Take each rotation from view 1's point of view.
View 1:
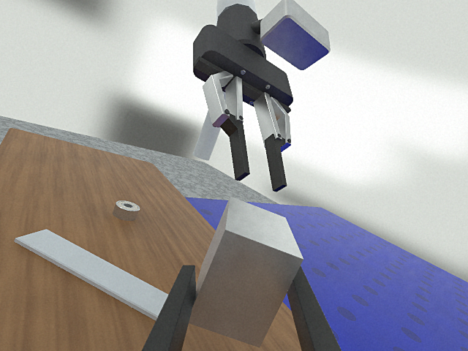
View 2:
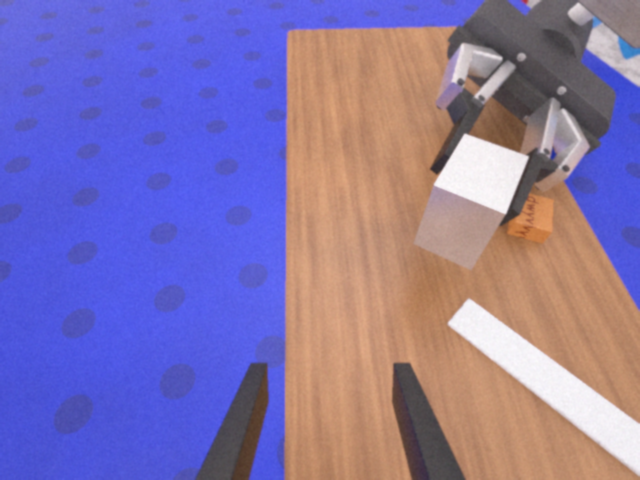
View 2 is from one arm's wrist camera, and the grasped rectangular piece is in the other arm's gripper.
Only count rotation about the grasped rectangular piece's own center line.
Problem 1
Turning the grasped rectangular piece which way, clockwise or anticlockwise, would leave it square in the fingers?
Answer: Anticlockwise
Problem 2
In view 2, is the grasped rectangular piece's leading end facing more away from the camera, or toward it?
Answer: Toward
